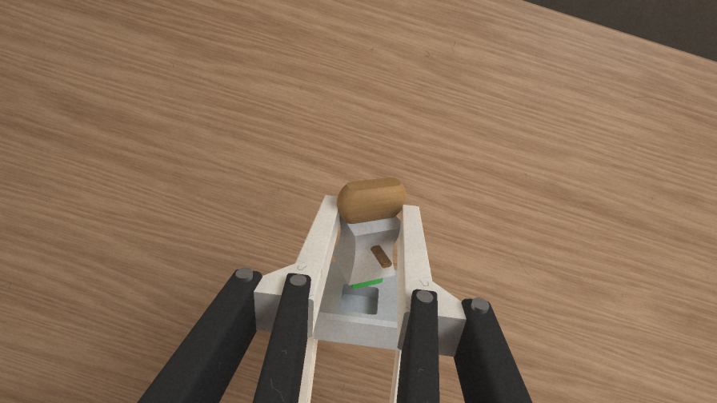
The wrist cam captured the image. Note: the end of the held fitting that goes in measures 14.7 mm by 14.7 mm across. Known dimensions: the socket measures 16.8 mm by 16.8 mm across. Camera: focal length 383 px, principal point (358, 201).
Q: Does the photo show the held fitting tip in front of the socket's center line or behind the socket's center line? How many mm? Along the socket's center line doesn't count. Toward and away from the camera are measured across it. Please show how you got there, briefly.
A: Tip at (361, 275), socket at (359, 298)
Gap along the axis ≈ 10.7 mm
Pushed straight in, it lands at (359, 292)
Its miss has a component of 5.8 px away from the viewer
Scale that way ≈ 1.61 px/mm
Offset = 5.8 / 1.61 = 3.6 mm
Answer: behind, 3.6 mm
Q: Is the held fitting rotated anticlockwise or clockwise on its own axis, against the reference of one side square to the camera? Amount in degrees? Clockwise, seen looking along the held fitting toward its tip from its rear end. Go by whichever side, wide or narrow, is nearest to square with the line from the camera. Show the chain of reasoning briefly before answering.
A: Across its tip, its midline runs from (346, 278) to (375, 272)
Square to the camera, that would run from (345, 272) to (376, 277)
So it's rolled about 29° anticlockwise
Answer: anticlockwise, 29 deg
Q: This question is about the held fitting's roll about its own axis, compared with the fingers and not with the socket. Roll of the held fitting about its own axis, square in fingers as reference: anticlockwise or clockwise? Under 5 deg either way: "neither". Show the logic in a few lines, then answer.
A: Across its tip, its midline runs from (346, 278) to (375, 272)
Square in the fingers, that would run from (345, 273) to (376, 277)
So it's rolled about 28° anticlockwise
Answer: anticlockwise
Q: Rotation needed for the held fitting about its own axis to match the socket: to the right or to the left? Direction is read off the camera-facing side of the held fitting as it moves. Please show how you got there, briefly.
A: Across its tip, its midline runs from (346, 278) to (375, 272)
Matched to the socket, that would run from (345, 273) to (376, 277)
So it's rolled about 28° to the right
Answer: left
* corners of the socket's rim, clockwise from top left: (343, 283), (379, 287), (377, 315), (338, 310)
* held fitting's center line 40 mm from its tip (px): (372, 199)
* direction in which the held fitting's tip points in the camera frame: [-0.10, 0.84, 0.53]
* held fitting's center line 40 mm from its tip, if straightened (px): (370, 199)
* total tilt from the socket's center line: 1 deg
